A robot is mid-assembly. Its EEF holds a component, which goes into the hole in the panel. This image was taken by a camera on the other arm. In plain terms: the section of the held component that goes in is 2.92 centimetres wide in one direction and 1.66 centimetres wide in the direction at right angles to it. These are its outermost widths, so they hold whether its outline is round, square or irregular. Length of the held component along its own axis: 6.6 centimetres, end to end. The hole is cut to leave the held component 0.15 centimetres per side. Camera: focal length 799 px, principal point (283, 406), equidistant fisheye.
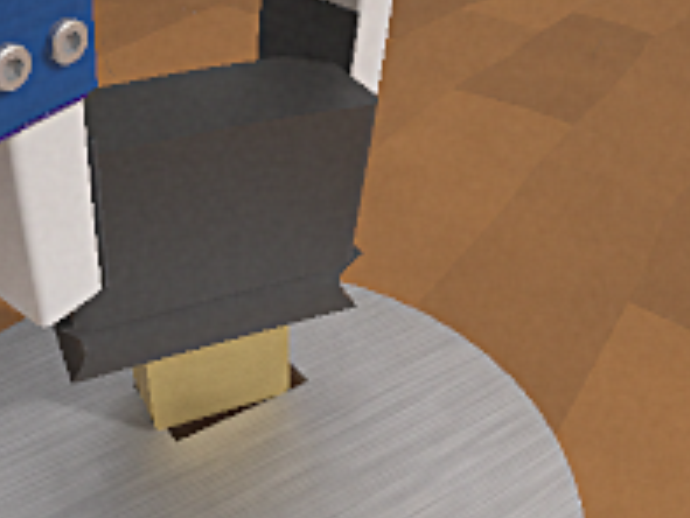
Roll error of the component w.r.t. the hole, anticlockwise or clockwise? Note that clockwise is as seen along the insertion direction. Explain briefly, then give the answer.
Across its leading end, its midline runs from (147, 405) to (269, 370)
Matched to the hole, that would run from (152, 412) to (264, 363)
So it's rolled about 10° clockwise
=> Clockwise
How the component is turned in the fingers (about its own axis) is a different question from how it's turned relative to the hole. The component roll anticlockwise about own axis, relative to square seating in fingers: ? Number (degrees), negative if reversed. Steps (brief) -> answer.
Across its leading end, its midline runs from (147, 405) to (269, 370)
Square in the fingers, that would run from (164, 423) to (251, 353)
So it's rolled about 28° clockwise
=> -28
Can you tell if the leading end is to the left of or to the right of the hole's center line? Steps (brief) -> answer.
Leading end at (209, 387), hole at (220, 383)
Gap along the axis ≈ 0.1 mm
Pushed straight in, it lands at (209, 387)
Its miss has a component of 11.0 px to the left
Scale that way ≈ 4.67 px/mm
Offset = 11.0 / 4.67 = 2.4 mm
=> Left
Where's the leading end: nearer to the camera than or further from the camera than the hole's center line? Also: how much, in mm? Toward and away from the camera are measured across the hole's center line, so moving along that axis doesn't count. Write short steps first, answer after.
Leading end at (209, 387), hole at (220, 383)
Gap along the axis ≈ 0.1 mm
Pushed straight in, it lands at (209, 387)
Its miss has a component of 3.7 px nearer to the camera
Scale that way ≈ 3.24 px/mm
Offset = 3.7 / 3.24 = 1.1 mm
=> Nearer, 1.1 mm
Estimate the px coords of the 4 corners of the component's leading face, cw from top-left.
(137, 381), (256, 347), (284, 393), (158, 430)
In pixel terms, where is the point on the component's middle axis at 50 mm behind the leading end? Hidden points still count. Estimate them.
(196, 180)
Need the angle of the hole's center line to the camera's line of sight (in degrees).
46°
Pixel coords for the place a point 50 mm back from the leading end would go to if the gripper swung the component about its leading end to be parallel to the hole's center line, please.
(196, 180)
